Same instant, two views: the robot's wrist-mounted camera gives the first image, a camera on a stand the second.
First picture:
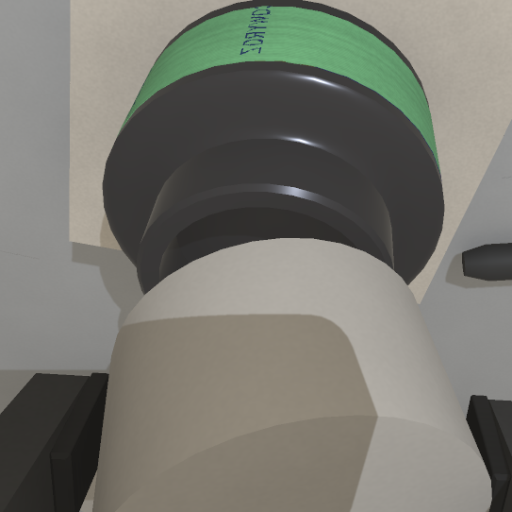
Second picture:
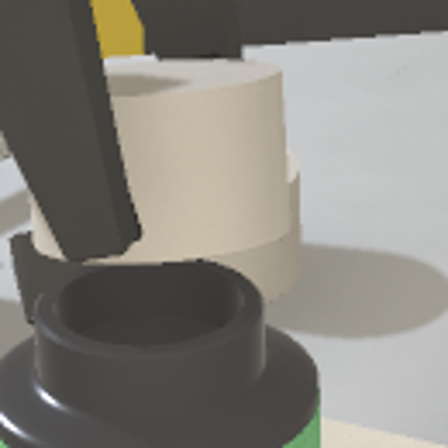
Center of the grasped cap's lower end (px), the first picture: (274, 359)
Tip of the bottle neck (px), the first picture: (266, 286)
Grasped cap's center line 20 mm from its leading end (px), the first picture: (291, 474)
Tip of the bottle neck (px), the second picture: (148, 301)
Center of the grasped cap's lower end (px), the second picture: (162, 236)
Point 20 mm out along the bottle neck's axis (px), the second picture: (143, 204)
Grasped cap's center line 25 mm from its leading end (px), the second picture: (152, 103)
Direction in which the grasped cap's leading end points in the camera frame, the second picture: [0.07, 0.98, 0.21]
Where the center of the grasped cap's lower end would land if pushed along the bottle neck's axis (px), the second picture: (165, 297)
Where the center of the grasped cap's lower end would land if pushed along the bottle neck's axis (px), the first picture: (282, 297)
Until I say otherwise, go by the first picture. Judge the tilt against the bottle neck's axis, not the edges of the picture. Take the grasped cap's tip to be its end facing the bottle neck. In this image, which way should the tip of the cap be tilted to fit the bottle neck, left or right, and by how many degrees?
Right, 11 degrees
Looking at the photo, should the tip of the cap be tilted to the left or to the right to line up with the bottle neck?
To the right.
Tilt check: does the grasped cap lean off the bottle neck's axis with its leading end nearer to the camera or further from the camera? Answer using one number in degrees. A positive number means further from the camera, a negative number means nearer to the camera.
7
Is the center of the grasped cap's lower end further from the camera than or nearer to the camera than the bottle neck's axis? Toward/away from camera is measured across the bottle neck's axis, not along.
Further
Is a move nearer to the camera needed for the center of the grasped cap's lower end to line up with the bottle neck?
Yes
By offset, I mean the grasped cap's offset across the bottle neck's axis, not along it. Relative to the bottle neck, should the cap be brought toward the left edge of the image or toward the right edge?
It should be brought toward the left edge.
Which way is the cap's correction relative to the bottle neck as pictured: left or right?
Left
